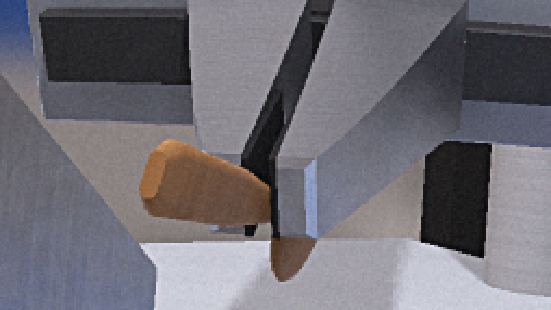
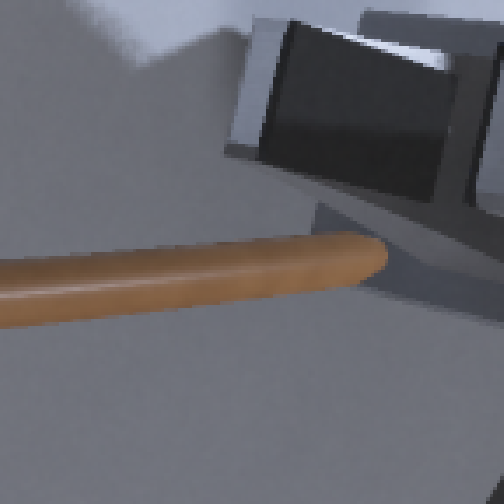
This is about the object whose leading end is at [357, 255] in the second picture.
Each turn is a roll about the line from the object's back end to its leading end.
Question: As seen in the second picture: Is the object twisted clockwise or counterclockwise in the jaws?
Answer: Counterclockwise
